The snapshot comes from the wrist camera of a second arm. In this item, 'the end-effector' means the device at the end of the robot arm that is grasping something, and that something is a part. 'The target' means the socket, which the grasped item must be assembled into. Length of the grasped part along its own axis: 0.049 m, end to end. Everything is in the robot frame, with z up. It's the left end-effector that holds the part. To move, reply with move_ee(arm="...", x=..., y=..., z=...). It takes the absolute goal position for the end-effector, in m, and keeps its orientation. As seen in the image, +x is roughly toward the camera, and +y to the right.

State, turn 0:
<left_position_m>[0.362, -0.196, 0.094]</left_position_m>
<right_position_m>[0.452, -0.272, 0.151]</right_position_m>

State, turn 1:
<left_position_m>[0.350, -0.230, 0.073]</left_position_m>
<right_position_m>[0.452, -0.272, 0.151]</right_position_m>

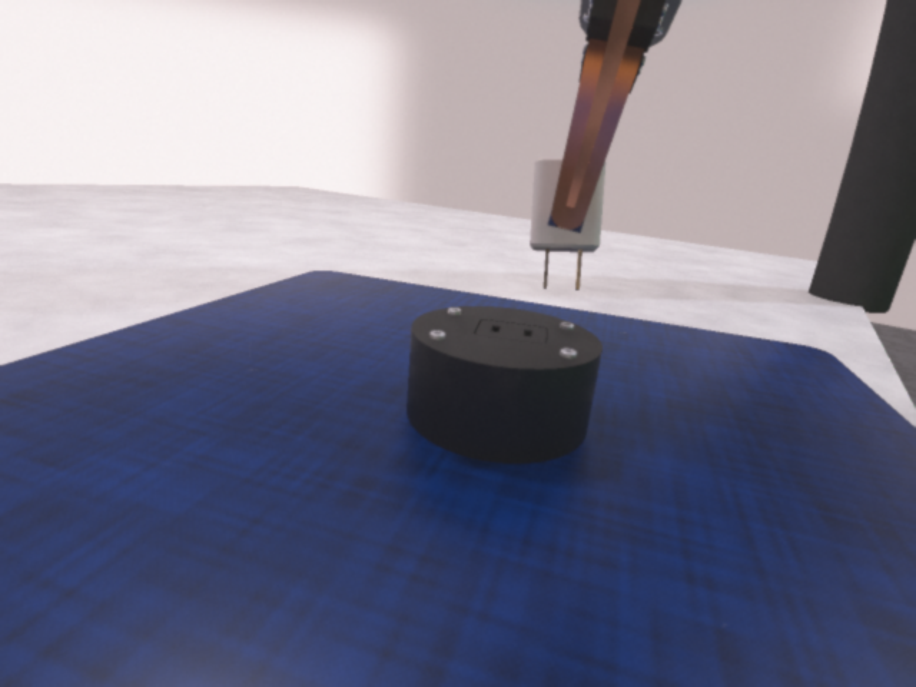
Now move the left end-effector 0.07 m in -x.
move_ee(arm="left", x=0.280, y=-0.230, z=0.073)
